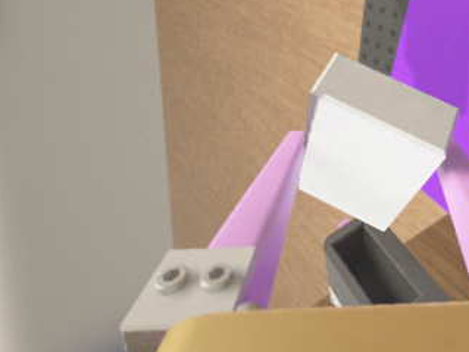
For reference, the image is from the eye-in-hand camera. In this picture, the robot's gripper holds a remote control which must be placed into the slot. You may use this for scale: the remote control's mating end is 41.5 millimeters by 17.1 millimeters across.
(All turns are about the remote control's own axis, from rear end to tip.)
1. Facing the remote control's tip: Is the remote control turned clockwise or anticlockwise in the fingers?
anticlockwise
